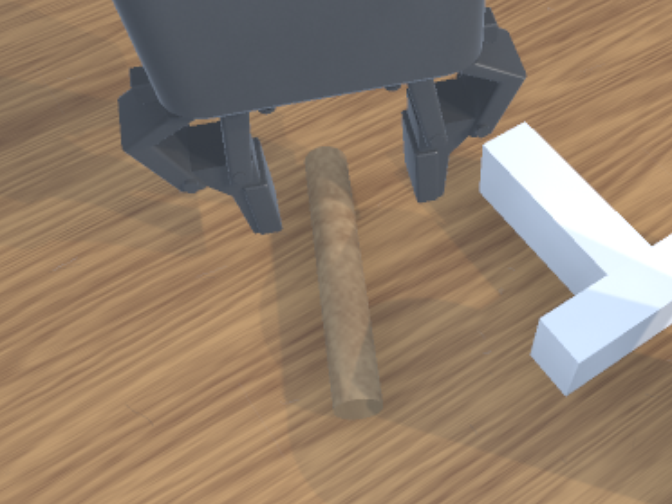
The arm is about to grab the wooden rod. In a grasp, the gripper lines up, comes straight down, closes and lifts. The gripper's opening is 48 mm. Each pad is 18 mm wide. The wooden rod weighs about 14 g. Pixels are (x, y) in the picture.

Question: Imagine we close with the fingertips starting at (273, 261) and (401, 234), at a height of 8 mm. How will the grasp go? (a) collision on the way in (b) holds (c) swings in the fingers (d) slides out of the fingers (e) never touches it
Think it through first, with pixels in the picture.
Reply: Way in: clear.
The fingers overlap it by 9 mm from their tips.
Width at the pads: 17 mm
Once gripped, the pads press on it about 5° from head-on.
Weight: about 14 g
Center of mass: (340, 274), 12 mm horizontally from the middle of where it's gripped
The pads can hold that.
Answer: b
